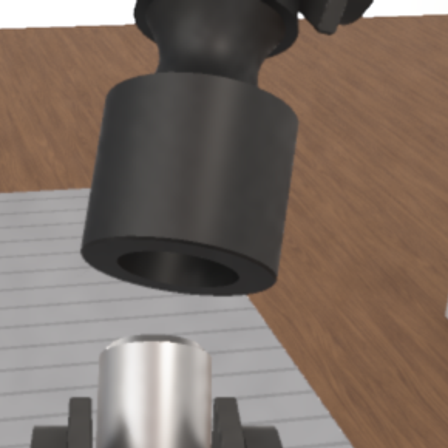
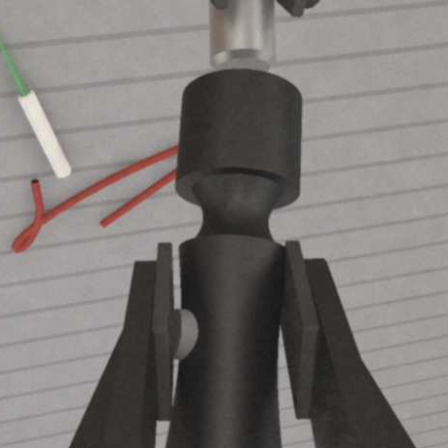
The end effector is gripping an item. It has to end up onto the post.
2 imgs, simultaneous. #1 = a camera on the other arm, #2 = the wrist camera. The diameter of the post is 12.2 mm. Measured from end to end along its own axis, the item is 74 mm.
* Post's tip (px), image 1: (155, 348)
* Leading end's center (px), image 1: (177, 270)
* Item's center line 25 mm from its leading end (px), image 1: (211, 50)
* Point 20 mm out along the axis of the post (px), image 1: (159, 179)
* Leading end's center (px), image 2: (241, 99)
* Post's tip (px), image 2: (242, 68)
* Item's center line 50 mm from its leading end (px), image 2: (226, 387)
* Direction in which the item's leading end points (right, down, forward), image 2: [0.07, -0.96, 0.29]
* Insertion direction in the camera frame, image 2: [-0.01, -0.99, 0.13]
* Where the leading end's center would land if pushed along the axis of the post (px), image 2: (241, 58)
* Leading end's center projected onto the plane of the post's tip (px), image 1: (176, 337)
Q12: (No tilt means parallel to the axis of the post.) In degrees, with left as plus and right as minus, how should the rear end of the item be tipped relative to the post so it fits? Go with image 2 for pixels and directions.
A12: -3.8°
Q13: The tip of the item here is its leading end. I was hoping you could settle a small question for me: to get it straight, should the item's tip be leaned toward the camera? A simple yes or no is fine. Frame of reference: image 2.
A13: Yes
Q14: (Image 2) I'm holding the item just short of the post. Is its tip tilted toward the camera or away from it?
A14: Away from the camera.
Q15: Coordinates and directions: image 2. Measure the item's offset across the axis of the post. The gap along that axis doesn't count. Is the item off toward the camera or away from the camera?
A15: toward the camera
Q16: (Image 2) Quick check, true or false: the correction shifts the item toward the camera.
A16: False
